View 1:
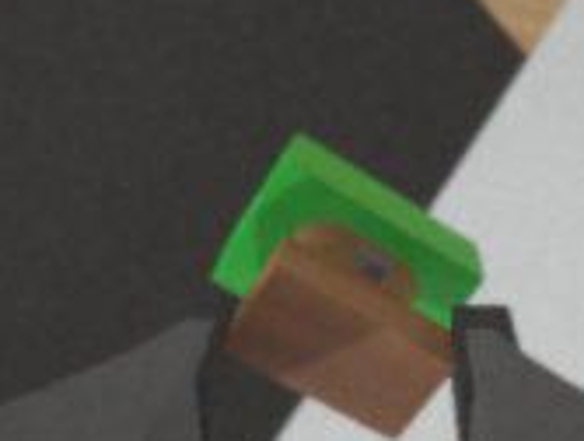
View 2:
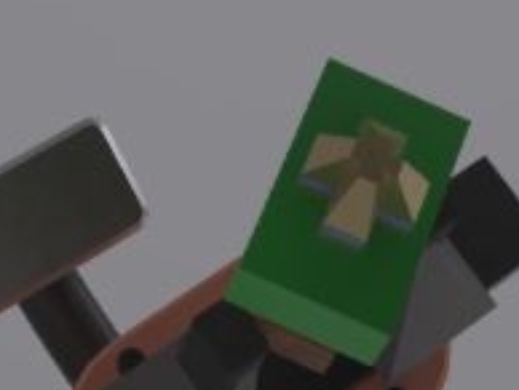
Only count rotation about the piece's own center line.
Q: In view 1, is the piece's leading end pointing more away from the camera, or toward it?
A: Away

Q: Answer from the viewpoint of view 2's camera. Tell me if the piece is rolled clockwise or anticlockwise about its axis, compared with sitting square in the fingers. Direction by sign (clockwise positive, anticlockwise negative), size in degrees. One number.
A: -32
